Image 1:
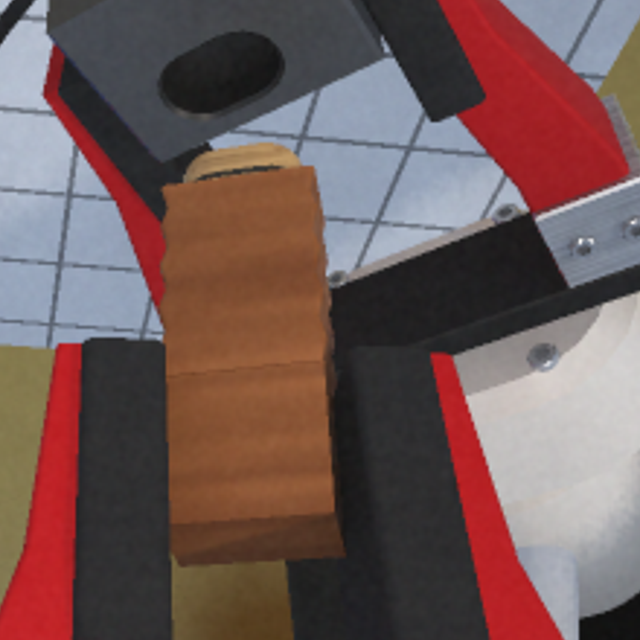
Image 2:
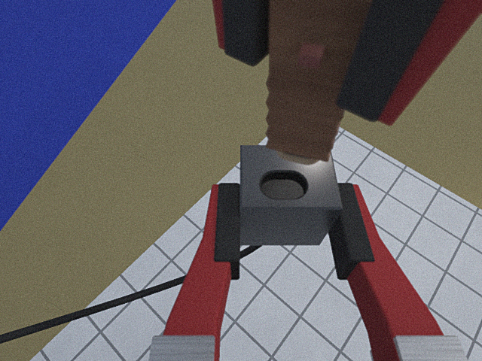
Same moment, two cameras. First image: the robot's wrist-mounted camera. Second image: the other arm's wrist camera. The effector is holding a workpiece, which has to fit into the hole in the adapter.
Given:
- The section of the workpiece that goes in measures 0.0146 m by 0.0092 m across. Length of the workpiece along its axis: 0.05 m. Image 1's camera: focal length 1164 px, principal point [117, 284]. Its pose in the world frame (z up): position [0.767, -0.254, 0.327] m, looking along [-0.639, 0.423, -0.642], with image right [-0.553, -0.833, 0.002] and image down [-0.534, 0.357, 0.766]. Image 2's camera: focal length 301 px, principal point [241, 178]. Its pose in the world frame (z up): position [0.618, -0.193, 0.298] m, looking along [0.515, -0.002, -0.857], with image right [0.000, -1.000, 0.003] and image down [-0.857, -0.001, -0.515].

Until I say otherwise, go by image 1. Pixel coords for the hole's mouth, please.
[220, 77]
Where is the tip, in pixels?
[243, 170]
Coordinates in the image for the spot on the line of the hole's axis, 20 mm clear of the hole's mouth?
[228, 180]
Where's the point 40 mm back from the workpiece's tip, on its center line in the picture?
[251, 454]
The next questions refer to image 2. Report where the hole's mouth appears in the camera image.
[283, 184]
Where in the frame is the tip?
[298, 151]
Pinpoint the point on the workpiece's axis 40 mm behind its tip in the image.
[318, 32]
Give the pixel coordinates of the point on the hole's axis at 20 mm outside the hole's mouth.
[291, 151]
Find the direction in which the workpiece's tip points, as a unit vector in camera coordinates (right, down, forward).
[0.07, 0.50, 0.86]
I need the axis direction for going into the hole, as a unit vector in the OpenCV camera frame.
[0.00, 0.53, 0.85]
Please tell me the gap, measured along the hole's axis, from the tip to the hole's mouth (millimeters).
19.7 mm
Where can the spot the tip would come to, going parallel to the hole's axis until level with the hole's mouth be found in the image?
[289, 183]
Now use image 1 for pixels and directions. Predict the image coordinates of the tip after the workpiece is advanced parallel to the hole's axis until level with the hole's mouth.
[234, 69]
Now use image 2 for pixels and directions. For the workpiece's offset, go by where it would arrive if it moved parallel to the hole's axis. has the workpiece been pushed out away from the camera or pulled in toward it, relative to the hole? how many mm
pushed out away from the camera, 0.9 mm
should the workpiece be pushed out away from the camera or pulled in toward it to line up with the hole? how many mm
pulled in toward the camera, 0.9 mm
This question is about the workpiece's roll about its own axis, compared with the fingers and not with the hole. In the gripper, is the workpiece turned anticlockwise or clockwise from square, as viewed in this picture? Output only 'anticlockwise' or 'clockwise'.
anticlockwise
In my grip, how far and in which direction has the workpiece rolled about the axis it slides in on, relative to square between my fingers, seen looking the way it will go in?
17° counterclockwise
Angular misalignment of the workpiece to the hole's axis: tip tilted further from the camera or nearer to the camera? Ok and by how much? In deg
Further, 3 degrees
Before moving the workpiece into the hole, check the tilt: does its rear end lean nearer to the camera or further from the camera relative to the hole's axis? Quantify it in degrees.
Nearer, 3 degrees
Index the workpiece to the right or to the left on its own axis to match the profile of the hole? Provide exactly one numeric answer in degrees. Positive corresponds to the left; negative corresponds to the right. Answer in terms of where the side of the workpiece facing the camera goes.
-19
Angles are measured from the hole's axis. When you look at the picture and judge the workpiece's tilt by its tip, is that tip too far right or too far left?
The tip is too far right.
